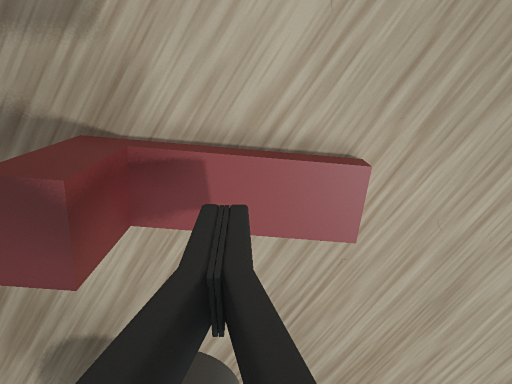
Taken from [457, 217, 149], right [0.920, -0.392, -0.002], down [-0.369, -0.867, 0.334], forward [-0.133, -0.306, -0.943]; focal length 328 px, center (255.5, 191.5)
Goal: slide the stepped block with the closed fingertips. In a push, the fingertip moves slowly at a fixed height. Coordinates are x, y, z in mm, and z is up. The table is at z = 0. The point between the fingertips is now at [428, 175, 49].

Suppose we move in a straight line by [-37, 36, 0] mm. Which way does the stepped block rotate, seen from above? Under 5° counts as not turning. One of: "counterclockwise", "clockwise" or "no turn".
no turn
